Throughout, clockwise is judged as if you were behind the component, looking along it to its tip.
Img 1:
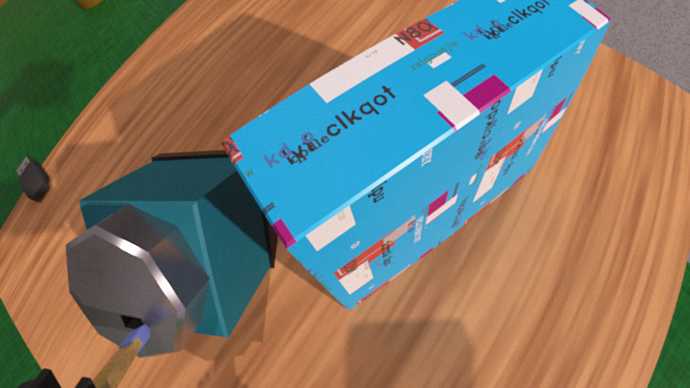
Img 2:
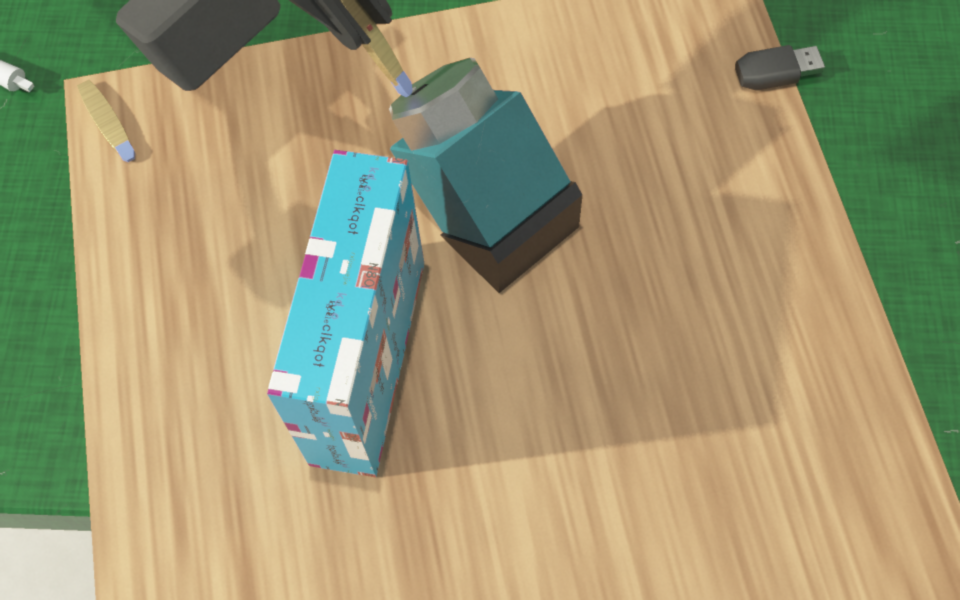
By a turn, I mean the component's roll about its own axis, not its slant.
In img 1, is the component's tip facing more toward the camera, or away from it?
away

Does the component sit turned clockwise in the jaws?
no

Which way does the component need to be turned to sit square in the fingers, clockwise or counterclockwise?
clockwise
